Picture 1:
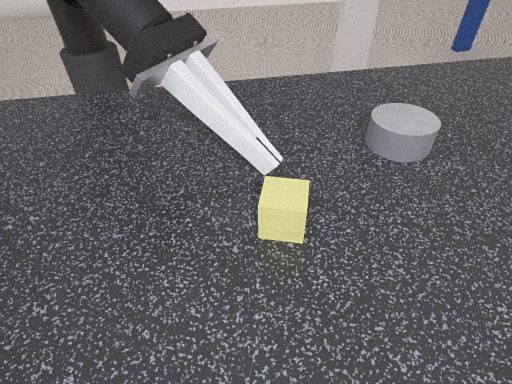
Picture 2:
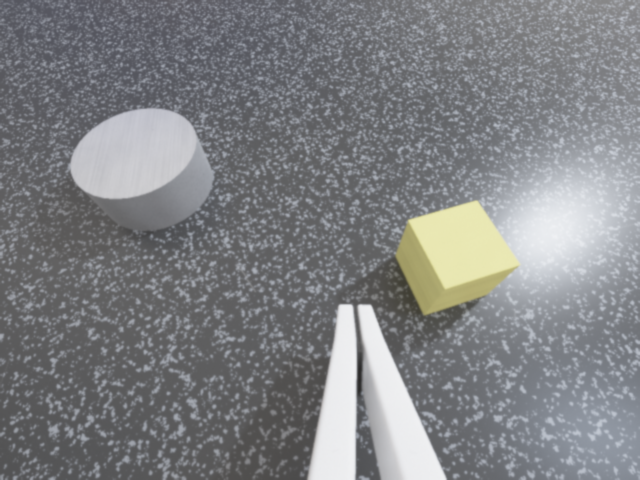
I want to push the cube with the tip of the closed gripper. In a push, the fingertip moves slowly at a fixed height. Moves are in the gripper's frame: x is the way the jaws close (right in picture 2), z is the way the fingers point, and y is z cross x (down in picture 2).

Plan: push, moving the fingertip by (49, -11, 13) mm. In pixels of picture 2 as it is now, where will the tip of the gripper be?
(460, 290)

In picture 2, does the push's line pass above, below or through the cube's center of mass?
Below it

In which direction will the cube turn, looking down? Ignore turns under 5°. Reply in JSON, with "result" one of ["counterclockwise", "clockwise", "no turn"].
{"result": "counterclockwise"}

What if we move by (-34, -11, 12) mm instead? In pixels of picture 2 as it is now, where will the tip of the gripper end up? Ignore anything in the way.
(279, 288)

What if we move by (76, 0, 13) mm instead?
(514, 311)

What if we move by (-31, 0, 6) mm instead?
(285, 316)
